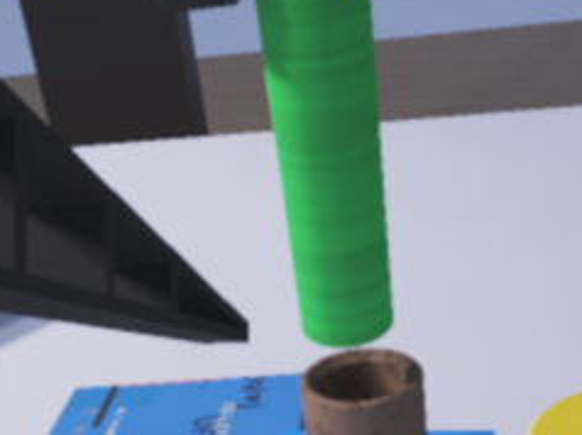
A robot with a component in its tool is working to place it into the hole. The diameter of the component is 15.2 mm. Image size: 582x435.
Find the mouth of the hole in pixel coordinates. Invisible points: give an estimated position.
(360, 374)
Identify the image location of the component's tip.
(347, 322)
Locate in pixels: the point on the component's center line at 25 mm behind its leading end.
(332, 180)
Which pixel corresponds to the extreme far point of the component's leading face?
(345, 298)
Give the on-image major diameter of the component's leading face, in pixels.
93
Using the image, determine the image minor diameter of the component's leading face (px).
50
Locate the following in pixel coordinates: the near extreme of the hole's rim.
(363, 396)
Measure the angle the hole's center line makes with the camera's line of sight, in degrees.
62
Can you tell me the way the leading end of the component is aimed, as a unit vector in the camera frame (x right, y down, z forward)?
[0.12, 0.79, 0.61]
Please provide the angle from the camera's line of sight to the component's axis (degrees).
58
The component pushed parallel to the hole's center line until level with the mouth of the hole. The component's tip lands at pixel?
(353, 376)
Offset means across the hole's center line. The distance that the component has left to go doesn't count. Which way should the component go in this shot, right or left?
It should go right.
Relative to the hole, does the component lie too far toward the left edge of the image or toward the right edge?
It lies too far toward the left edge.
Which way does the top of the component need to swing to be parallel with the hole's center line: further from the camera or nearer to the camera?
Further
